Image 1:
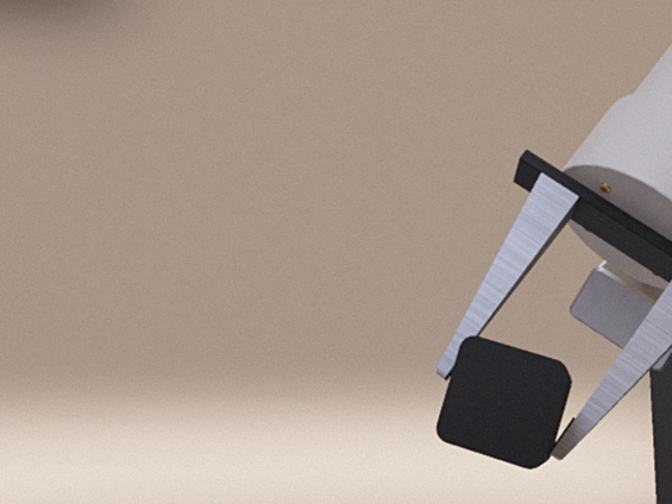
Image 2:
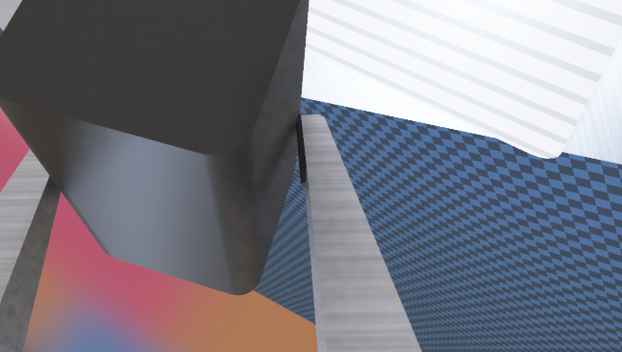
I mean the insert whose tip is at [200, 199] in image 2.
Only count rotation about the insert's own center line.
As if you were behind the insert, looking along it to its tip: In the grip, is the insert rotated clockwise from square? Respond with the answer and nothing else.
yes
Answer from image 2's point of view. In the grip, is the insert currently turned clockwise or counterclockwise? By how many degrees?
clockwise, 18°
